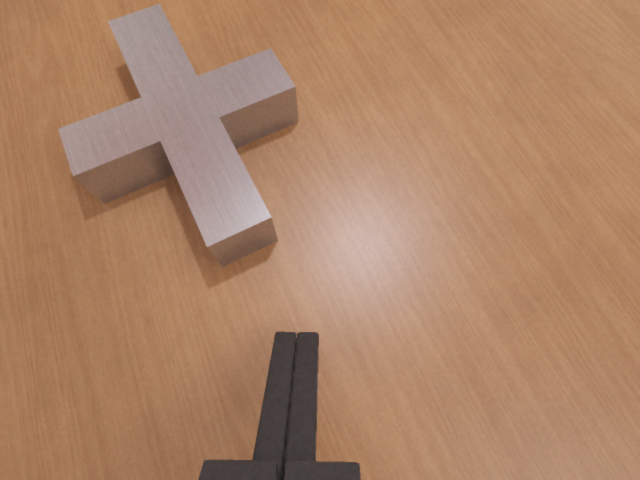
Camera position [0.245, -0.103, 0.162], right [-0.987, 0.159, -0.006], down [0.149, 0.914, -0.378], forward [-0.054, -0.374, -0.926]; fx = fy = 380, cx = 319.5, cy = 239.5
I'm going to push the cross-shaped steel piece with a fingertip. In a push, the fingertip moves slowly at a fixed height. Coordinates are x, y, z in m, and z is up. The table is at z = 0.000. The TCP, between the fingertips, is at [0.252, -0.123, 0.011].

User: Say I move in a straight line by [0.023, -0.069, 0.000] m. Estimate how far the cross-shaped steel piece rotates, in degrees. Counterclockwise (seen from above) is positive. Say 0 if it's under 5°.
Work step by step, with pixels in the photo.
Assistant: The push goes from [297, 342] to [225, 195].
In the photo, it goes mostly up.
The center of mass is at [188, 125].
The push's line passes through the center of mass.
Pushing up, through the center of mass, slides it with almost no turn.
Answer: 0
